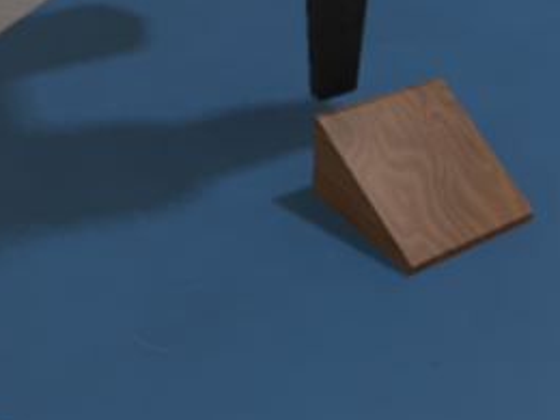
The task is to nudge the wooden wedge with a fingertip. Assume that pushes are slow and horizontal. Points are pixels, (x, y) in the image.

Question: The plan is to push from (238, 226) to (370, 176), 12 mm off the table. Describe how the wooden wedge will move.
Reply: It slides along with almost no turn.
